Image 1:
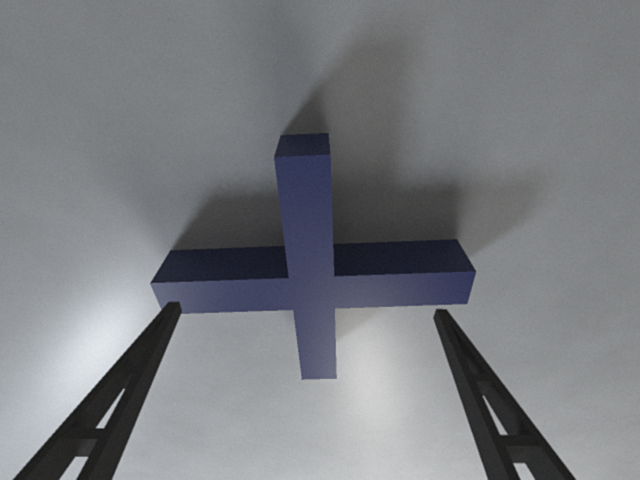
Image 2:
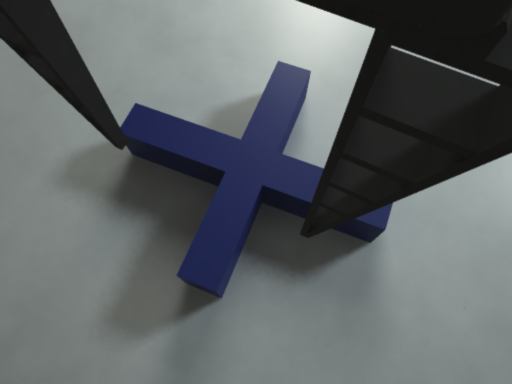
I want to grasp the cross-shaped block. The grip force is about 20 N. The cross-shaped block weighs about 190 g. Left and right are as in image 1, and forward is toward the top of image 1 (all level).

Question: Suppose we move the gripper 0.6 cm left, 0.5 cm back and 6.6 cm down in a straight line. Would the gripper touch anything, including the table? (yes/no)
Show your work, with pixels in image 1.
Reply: Path of the gripper's tip: (308, 310) to (300, 223)
Height above the table: 8.2 cm to 1.6 cm
Nothing is in the way.
Answer: no
